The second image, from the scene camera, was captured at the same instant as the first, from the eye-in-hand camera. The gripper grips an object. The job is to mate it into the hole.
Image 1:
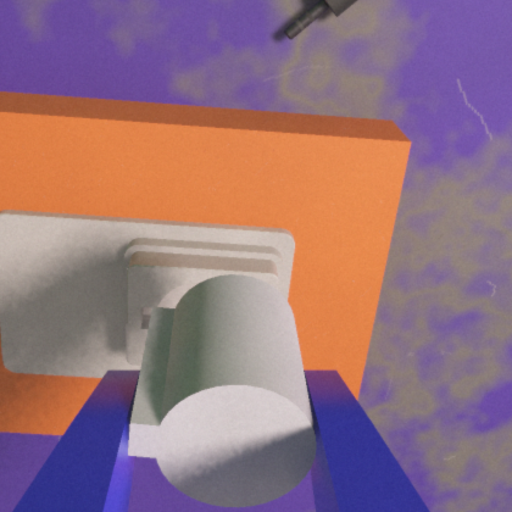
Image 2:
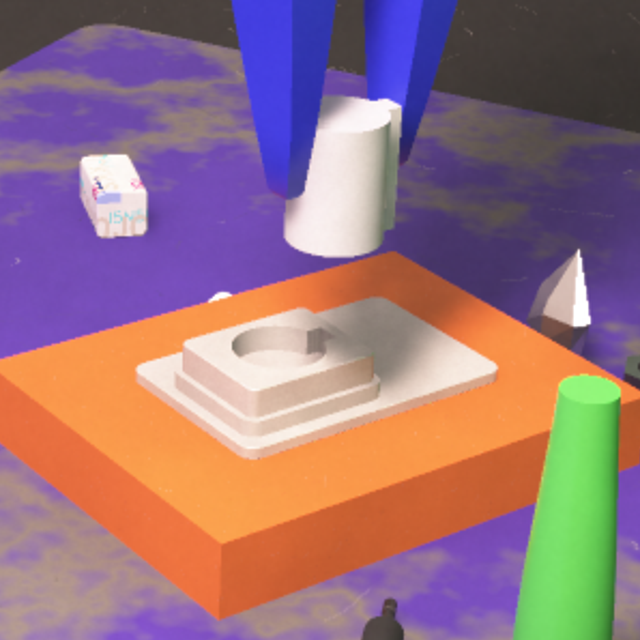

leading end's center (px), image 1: (232, 328)
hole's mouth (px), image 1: (200, 321)
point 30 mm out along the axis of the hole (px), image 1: (195, 389)
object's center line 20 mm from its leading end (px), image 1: (234, 393)
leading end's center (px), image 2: (333, 236)
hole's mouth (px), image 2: (279, 346)
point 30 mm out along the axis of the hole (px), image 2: (283, 246)
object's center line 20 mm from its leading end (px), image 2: (337, 163)
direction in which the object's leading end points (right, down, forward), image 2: [-0.05, 0.90, 0.43]
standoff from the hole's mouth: 45.8 mm
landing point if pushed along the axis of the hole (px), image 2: (324, 395)
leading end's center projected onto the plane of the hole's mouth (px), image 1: (230, 231)

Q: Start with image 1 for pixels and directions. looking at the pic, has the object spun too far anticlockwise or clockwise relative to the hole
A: clockwise

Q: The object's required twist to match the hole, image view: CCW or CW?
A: CCW

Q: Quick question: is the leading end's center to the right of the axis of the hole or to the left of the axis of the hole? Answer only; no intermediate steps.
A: right

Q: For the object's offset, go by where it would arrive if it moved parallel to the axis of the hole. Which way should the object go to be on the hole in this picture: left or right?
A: left

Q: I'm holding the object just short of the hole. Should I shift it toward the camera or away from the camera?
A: I should shift it away from the camera.
